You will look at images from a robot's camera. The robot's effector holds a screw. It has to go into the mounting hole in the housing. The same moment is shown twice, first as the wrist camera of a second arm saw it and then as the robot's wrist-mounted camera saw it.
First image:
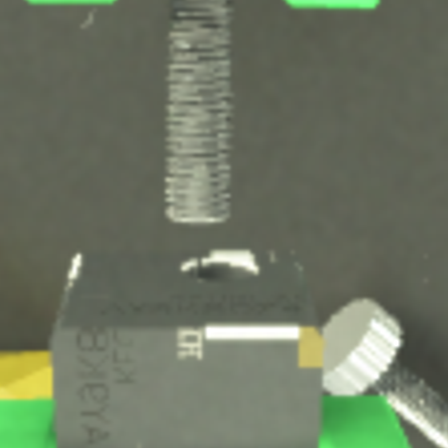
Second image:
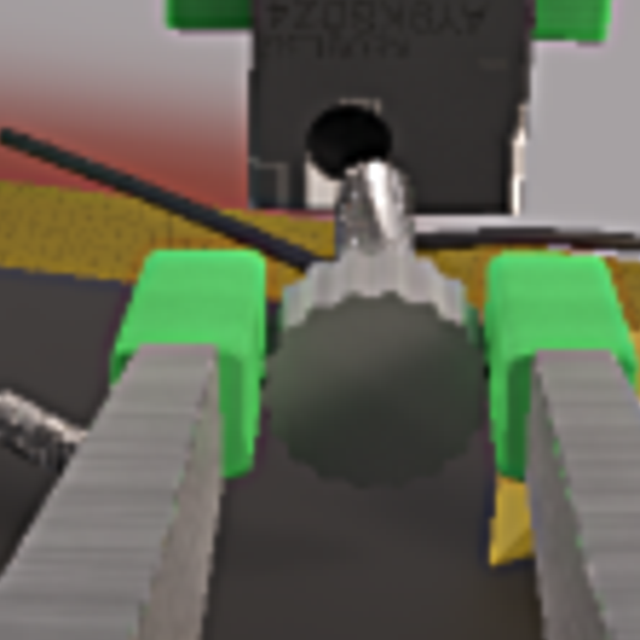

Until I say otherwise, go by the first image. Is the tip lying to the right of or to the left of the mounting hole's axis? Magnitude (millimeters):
2.6 mm left
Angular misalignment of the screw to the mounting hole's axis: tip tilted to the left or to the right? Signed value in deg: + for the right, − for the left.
-1
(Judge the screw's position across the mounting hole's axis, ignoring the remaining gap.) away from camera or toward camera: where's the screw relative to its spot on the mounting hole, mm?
away from camera, 3.0 mm
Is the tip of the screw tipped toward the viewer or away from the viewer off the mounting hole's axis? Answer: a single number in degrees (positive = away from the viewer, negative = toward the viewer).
-1
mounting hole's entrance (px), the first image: [219, 268]
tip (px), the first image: [198, 215]
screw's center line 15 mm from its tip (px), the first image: [199, 97]
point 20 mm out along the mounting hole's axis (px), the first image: [219, 109]
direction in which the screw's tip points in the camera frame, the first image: [-0.01, 0.91, 0.42]
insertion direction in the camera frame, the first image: [0.01, 0.90, 0.43]
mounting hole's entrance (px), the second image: [349, 145]
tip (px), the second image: [373, 196]
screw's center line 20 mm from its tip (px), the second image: [374, 290]
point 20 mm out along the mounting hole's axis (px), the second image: [350, 228]
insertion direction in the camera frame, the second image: [-0.06, -0.43, 0.90]
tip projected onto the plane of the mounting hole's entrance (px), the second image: [372, 173]
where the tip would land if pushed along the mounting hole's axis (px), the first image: [198, 260]
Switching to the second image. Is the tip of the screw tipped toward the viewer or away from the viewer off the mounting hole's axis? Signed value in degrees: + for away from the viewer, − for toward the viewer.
-1
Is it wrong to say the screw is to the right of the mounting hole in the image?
No
